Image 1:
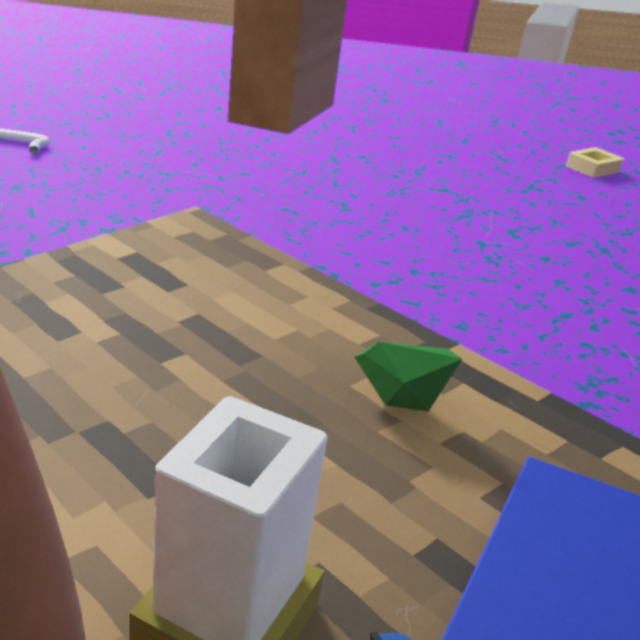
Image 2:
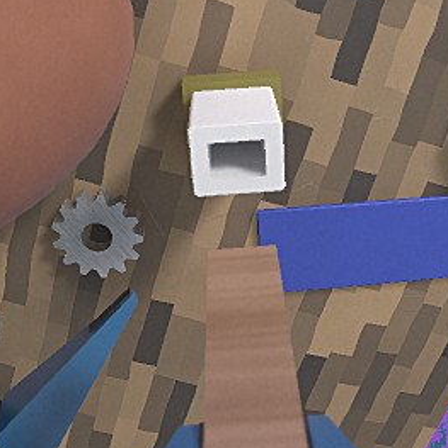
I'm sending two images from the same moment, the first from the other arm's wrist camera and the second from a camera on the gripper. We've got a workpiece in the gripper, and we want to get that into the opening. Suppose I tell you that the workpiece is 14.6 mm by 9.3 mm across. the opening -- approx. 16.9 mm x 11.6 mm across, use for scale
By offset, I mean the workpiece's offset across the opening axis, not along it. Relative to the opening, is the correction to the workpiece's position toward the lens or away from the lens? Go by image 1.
Away from the lens
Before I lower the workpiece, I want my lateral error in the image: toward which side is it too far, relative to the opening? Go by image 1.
The right.
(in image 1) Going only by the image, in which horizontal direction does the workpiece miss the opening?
Rightward
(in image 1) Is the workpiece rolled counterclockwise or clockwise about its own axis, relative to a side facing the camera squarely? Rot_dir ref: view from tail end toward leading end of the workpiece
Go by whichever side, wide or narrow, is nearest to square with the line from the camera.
clockwise
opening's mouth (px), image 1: (243, 450)
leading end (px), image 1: (281, 113)
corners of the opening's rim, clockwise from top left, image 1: (237, 416), (292, 437), (249, 487), (193, 463)
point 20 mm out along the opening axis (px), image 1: (252, 360)
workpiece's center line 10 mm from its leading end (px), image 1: (288, 39)
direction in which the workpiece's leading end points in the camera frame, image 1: [0.02, 0.82, 0.57]
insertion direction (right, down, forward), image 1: [0.01, 0.82, 0.57]
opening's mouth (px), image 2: (237, 159)
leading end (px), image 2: (243, 266)
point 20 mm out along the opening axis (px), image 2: (239, 186)
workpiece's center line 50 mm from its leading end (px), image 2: (253, 418)
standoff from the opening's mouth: 6.3 cm
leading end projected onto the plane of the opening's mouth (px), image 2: (235, 162)
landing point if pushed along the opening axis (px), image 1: (246, 453)
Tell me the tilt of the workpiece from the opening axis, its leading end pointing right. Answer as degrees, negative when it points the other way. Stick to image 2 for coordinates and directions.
0
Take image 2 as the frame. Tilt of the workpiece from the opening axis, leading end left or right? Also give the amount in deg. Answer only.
0°
